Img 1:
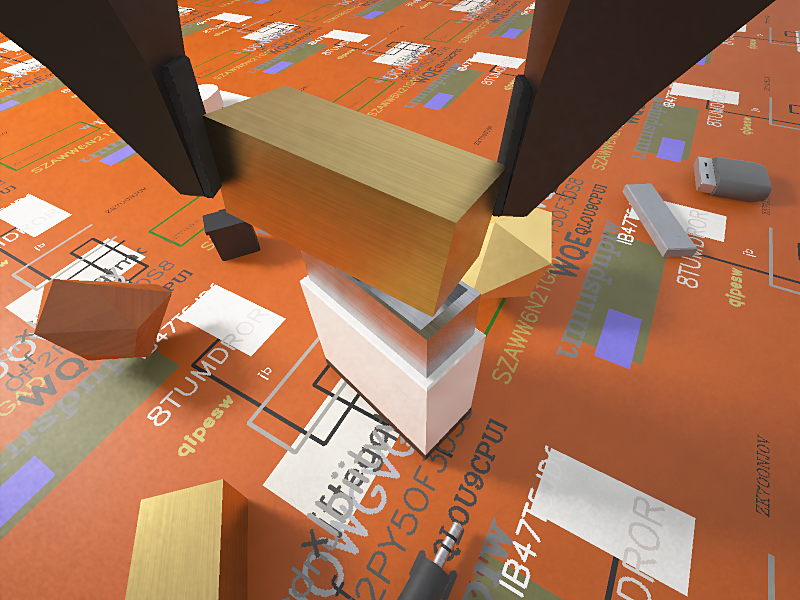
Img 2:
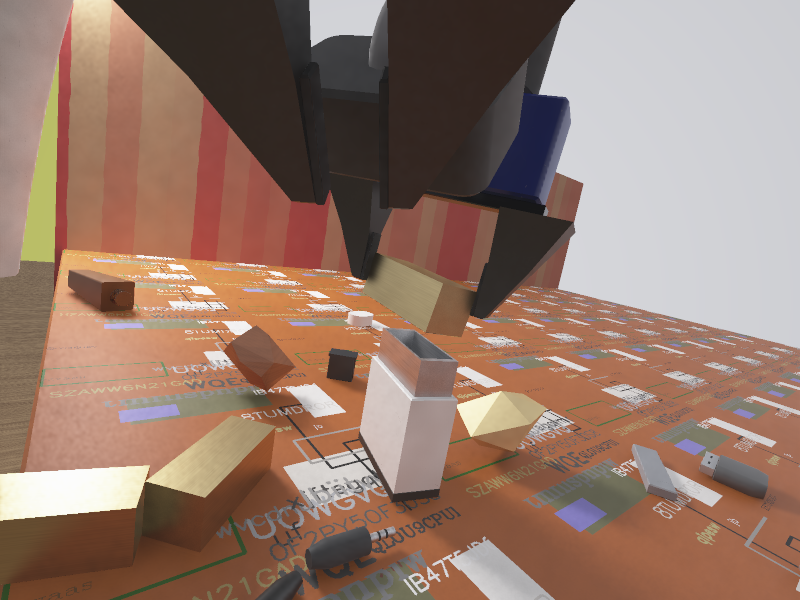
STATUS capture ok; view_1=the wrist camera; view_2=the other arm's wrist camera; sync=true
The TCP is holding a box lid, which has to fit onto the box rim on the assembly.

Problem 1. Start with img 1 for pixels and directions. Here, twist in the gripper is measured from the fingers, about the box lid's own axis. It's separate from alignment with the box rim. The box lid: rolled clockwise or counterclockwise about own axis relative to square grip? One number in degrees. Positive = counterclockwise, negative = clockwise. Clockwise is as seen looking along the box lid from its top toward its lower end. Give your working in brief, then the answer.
Across its lower end, its midline runs from (262, 192) to (457, 284)
Square in the fingers, that would run from (232, 219) to (468, 249)
So it's rolled about 27° clockwise
Final answer: -27

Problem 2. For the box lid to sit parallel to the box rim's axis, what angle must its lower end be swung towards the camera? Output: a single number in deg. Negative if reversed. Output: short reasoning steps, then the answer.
Lower end at (351, 234)
20 mm back along its center line: (353, 155)
If it were straight, that would be at (338, 158)
The difference has a component of 2.1 px farther from the camera
At about 2.63 px/mm, that's 2.1 / 2.63 = 0.8 mm
Its top leans asin(0.8 / 20) = 2° that way, so its lower end points closer to the camera
Final answer: -2

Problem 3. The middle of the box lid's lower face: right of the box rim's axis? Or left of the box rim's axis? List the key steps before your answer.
Lower end at (351, 234), box rim at (381, 263)
Gap along the axis ≈ 15.3 mm
Pushed straight on, it lands at (359, 278)
Its miss has a component of 24.4 px left
Scale that way ≈ 3.68 px/mm
Offset = 24.4 / 3.68 = 6.6 mm
Final answer: left

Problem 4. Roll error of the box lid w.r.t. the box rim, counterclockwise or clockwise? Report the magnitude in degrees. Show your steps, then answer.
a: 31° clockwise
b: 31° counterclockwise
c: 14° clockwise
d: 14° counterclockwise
Across its lower end, its midline runs from (262, 192) to (457, 284)
Matched to the box rim, that would run from (283, 182) to (439, 302)
So it's rolled about 14° counterclockwise
Final answer: d

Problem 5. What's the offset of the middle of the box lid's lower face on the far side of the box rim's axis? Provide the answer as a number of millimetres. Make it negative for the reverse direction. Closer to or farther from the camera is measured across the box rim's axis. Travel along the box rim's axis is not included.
-4.4

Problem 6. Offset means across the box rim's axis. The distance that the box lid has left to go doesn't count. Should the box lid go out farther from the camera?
Yes

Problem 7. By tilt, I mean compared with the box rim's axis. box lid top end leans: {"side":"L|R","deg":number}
{"side":"R","deg":9}

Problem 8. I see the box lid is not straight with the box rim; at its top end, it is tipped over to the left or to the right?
It is tipped to the right.
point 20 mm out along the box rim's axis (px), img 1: (375, 203)
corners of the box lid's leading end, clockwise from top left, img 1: (226, 213), (293, 174), (478, 256), (432, 318)
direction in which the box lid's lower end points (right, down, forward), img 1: [-0.10, 0.69, 0.72]
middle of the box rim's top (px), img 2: (417, 343)
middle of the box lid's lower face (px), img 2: (408, 313)
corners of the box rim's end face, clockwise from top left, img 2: (382, 327), (414, 329), (458, 361), (421, 360)
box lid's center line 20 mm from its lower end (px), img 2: (421, 276)
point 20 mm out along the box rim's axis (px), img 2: (424, 306)
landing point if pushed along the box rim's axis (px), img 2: (403, 342)
